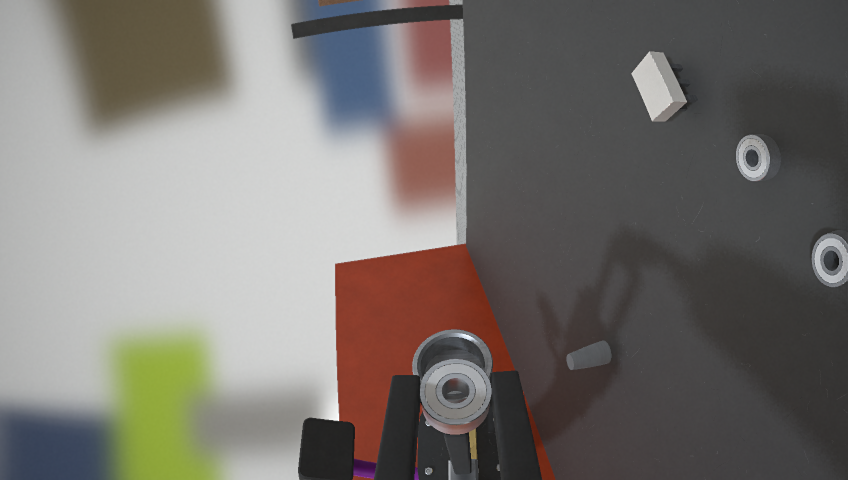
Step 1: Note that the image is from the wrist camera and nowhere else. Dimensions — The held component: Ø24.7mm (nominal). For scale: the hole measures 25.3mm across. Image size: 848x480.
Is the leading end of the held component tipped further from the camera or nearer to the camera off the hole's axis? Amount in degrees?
Further, 1.0 degrees
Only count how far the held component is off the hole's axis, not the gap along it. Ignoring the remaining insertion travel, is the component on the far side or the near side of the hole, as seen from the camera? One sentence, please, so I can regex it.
It is on the near side.
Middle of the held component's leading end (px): (455, 402)
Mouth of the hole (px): (452, 363)
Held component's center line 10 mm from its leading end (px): (455, 392)
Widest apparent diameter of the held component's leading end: 68 px
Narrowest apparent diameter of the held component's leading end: 62 px
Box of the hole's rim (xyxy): [420, 335, 484, 392]
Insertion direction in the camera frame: [0.14, 0.69, 0.71]
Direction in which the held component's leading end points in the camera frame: [0.08, 0.68, 0.72]
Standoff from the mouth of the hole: 2 mm
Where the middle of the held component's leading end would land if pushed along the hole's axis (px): (455, 404)
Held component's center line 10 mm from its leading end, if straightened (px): (454, 392)
